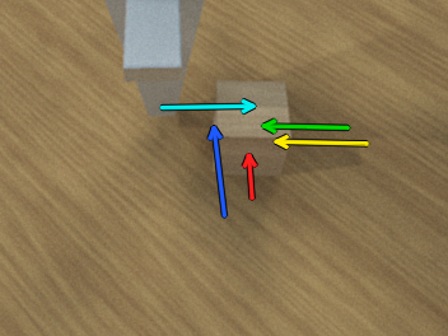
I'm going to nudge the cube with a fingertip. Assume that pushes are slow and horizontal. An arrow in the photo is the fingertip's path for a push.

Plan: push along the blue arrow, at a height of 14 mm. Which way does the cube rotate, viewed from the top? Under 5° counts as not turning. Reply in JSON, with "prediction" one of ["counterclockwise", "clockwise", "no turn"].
{"prediction": "clockwise"}
